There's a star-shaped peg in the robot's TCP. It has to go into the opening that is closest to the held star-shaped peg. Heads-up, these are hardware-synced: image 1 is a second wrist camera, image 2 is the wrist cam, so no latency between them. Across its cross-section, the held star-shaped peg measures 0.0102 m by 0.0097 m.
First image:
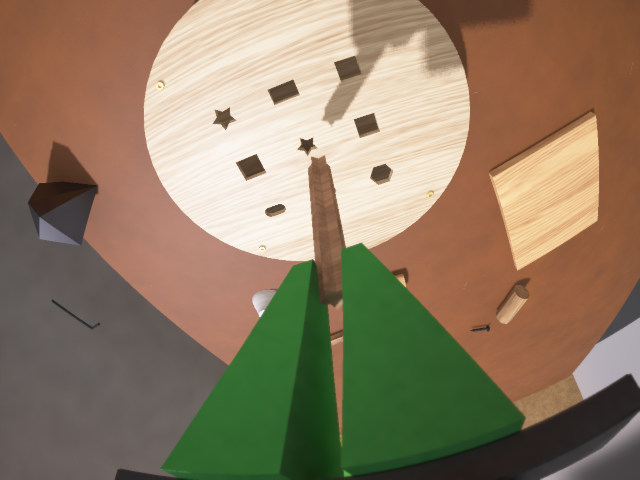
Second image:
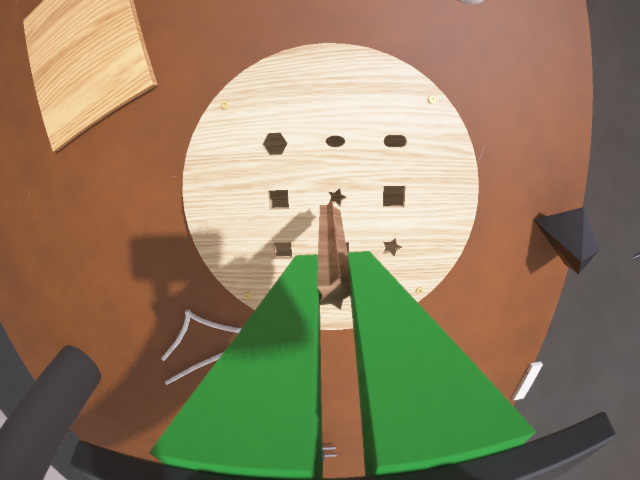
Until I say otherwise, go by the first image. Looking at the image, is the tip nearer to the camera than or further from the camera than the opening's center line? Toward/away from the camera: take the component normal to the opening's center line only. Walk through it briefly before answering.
The first image: tip at (318, 164), opening at (307, 146)
The second image: tip at (329, 210), opening at (336, 197)
Let g be the gap along the axis, d the offset away from the first image's camera, and s the offset to the right in the first image
s ≈ 4.4 mm
In the first image it looks 8.6 mm out along the axis: 0.42 g + 0.91 d - 0.03 s = 8.6
In the second image it looks 5.5 mm out along the axis: 0.26 g - 0.89 d - 0.37 s = 5.5
Solving: g = 23.4 mm, d = -1.2 mm
So: nearer
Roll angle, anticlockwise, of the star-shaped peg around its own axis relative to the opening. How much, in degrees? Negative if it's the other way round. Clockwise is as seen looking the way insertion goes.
2
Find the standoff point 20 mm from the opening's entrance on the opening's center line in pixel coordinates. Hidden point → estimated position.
(308, 163)
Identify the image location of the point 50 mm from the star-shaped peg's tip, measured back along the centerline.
(328, 237)
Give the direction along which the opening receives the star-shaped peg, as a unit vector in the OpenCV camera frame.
[-0.07, -0.66, 0.74]
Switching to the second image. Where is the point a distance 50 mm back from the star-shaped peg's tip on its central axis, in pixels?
(331, 254)
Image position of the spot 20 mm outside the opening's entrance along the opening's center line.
(338, 208)
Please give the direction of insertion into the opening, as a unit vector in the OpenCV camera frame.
[0.01, -0.38, 0.92]
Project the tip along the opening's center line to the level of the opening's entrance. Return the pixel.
(328, 197)
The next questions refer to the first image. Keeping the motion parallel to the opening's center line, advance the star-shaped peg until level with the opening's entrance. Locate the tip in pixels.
(315, 143)
